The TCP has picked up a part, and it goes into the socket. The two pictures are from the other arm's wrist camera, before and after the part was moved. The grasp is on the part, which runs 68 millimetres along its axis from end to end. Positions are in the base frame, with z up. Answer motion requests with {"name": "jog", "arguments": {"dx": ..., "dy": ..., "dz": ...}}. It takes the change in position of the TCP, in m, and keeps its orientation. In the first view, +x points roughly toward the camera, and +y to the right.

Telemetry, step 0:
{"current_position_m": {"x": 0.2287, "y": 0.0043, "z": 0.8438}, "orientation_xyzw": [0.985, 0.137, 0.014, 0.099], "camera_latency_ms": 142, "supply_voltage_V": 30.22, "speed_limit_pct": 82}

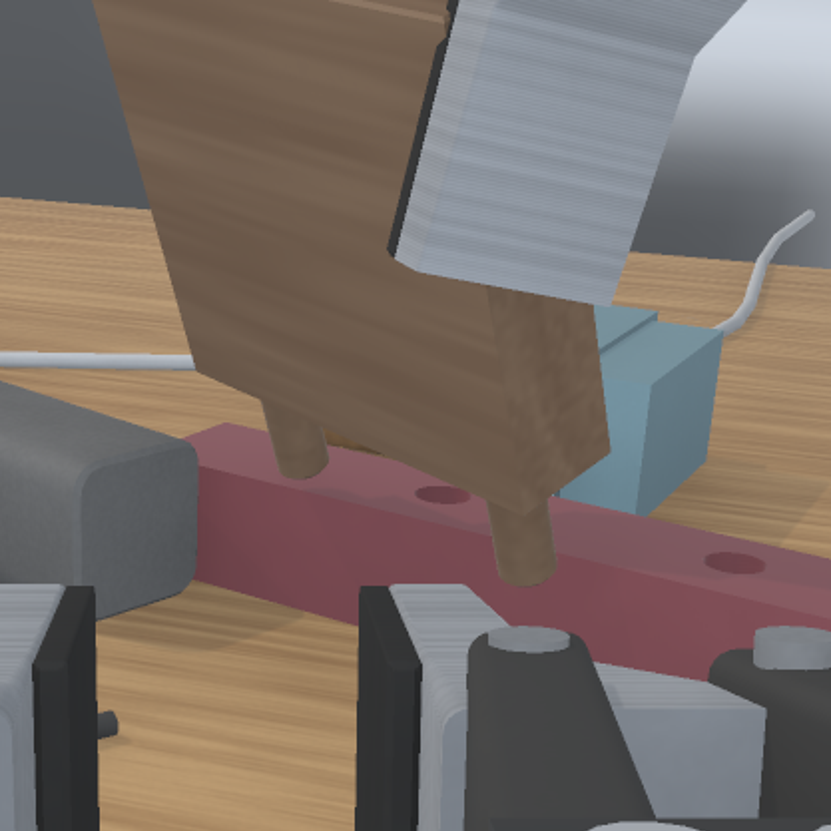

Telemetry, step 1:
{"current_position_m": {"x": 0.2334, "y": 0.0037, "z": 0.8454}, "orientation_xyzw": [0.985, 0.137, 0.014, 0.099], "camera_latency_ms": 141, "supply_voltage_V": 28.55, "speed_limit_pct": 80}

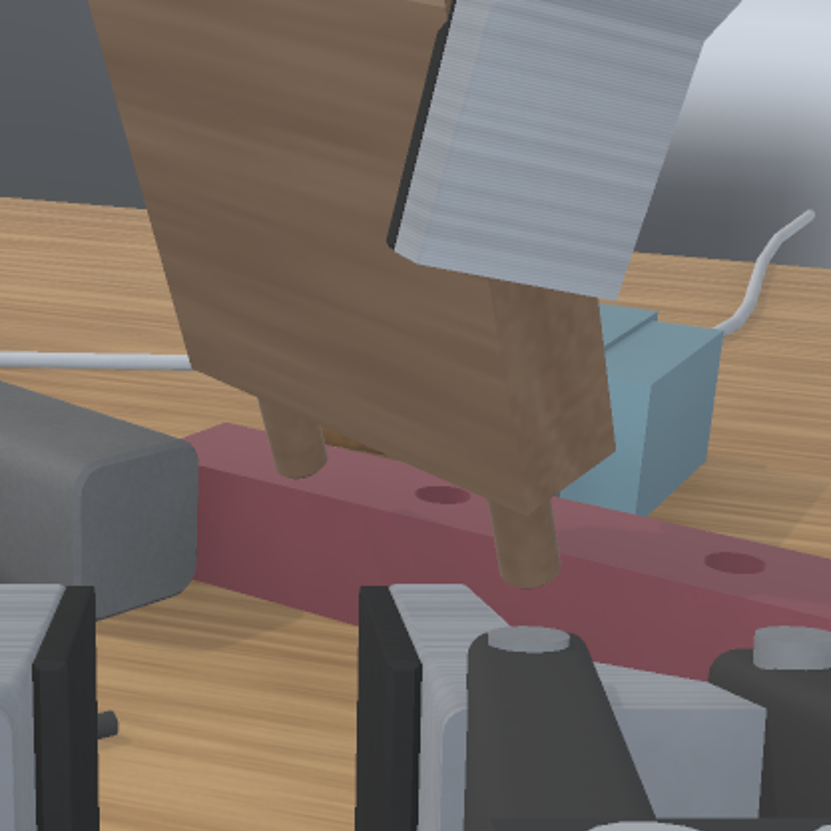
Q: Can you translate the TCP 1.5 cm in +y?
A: {"name": "jog", "arguments": {"dx": 0.0000, "dy": 0.0150, "dz": 0.0000}}

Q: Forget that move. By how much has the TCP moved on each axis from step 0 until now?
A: {"x": 0.0047, "y": -0.0006, "z": 0.0016}
